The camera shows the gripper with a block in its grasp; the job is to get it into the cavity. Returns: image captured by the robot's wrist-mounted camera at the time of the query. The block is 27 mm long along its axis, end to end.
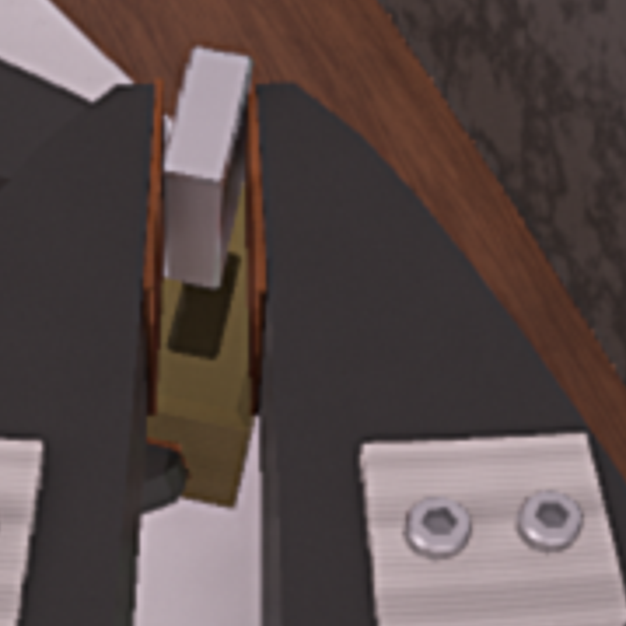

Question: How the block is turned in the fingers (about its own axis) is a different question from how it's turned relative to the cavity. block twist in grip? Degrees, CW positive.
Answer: +12.1°
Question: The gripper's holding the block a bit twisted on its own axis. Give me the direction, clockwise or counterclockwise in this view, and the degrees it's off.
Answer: Clockwise, 12.1°
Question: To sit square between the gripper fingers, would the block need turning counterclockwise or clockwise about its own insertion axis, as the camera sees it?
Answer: Counterclockwise
